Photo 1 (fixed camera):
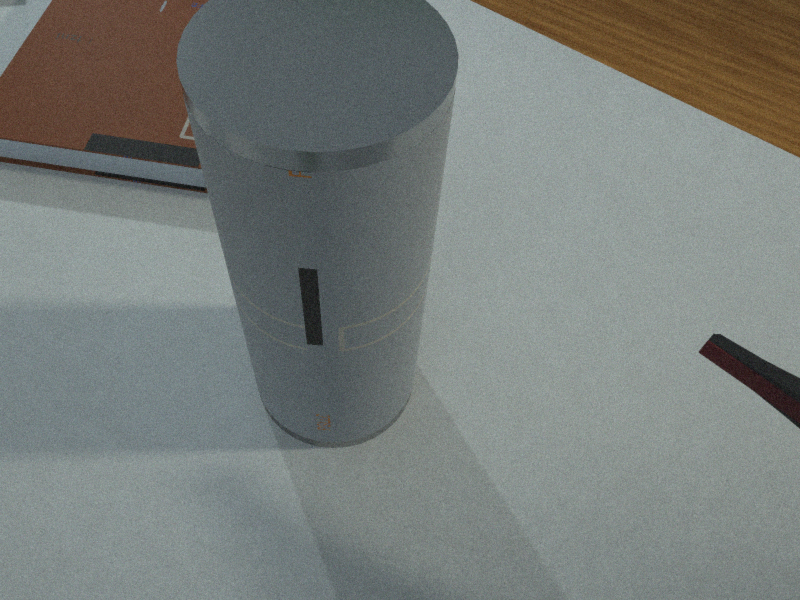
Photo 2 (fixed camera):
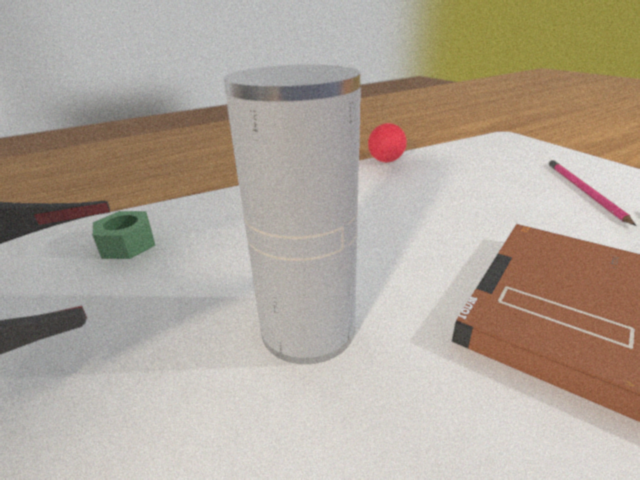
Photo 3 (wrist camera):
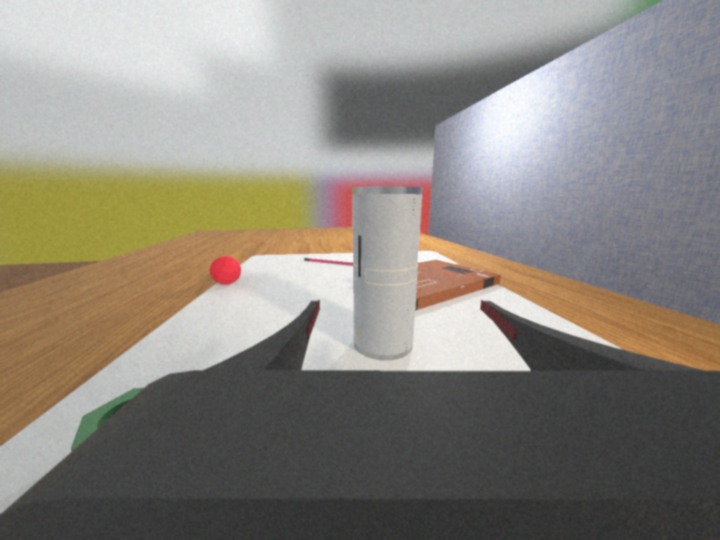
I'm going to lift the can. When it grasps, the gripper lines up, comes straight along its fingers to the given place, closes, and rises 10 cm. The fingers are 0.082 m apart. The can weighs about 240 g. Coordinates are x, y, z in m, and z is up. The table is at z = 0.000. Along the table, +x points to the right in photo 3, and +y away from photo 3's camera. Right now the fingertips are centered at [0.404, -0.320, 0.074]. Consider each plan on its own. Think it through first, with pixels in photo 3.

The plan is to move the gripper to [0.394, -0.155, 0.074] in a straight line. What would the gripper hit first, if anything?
Path of the gripper's tip: [400, 304] to [369, 246]
Height above the table: 0.074 m to 0.074 m
After 0.143 m, the body of the gripper hits the can at [390, 279].
Answer: The can

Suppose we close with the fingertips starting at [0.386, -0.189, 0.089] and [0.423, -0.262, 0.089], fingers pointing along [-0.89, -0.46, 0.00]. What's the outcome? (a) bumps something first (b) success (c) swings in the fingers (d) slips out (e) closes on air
Open fingertips: [362, 237] and [416, 252]
Their height above the table: 0.089 m
Way in: clear.
The fingers overlap it by 0.023 m from their tips.
Width at the pads: 0.051 m
Once gripped, the pads press on it about 10° from head-on.
Weight: about 240 g
Center of mass: [384, 271]
The pads can hold that.
Answer: b

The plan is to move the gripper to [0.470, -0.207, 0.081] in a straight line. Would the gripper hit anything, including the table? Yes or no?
Path of the gripper's tip: [400, 304] to [454, 248]
Height above the table: 0.074 m to 0.081 m
After 0.072 m, a finger hits the can at [381, 269].
Answer: Yes
